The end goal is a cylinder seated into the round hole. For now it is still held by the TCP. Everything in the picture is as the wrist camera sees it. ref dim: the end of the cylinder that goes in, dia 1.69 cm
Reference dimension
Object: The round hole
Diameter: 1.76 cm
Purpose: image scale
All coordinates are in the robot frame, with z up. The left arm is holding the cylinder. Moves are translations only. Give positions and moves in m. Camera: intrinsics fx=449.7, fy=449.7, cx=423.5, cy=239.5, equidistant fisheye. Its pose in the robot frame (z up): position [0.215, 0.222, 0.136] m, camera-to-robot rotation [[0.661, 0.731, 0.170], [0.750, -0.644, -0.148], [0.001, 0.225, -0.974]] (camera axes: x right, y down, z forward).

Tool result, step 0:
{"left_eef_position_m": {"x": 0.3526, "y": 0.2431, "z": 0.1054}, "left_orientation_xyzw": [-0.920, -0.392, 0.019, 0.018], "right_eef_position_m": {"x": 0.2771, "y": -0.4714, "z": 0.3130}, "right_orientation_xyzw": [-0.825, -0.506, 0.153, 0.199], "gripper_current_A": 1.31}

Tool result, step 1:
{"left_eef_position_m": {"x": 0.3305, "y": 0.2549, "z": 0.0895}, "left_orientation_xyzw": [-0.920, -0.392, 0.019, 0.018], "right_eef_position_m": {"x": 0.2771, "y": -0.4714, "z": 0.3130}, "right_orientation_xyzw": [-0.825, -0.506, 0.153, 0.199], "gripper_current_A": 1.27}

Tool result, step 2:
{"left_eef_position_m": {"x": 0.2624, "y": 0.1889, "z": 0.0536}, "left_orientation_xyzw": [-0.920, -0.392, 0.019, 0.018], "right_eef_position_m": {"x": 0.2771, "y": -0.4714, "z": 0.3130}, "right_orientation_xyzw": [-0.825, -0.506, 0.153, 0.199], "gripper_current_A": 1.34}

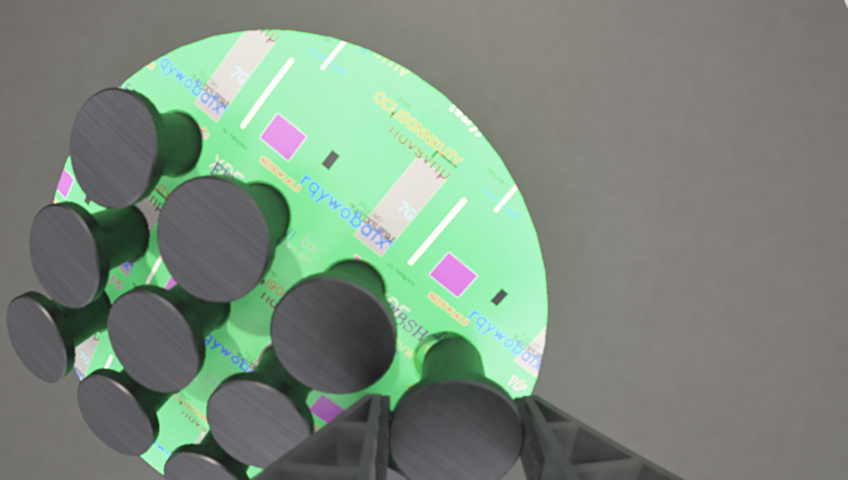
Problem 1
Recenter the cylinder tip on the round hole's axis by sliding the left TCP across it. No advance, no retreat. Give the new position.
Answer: {"x": 0.2608, "y": 0.1875, "z": 0.0536}
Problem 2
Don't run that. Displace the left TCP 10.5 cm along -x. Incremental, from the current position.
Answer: {"x": -0.1050, "y": 0.0000, "z": 0.0000}
